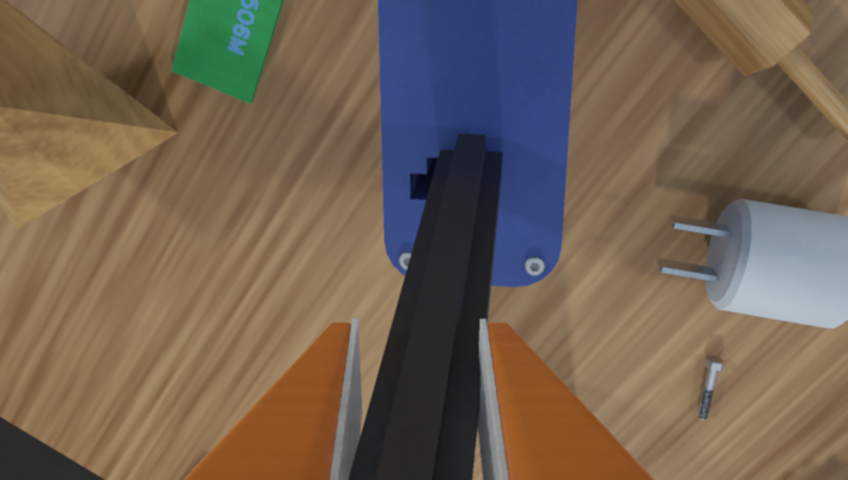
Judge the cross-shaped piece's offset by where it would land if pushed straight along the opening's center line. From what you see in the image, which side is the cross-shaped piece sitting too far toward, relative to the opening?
The right

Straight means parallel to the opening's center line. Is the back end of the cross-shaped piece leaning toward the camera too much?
No

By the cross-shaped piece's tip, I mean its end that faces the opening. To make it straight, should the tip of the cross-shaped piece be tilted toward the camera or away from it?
The tip should be tilted 8.8° away from the camera.

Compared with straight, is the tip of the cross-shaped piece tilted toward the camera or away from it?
The tip is tilted 8.8° toward the camera.

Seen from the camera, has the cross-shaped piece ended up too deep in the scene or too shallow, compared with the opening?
Too shallow

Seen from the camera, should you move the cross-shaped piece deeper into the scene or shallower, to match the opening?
Deeper

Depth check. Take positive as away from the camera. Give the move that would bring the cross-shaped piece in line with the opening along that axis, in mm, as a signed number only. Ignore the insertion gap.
+8
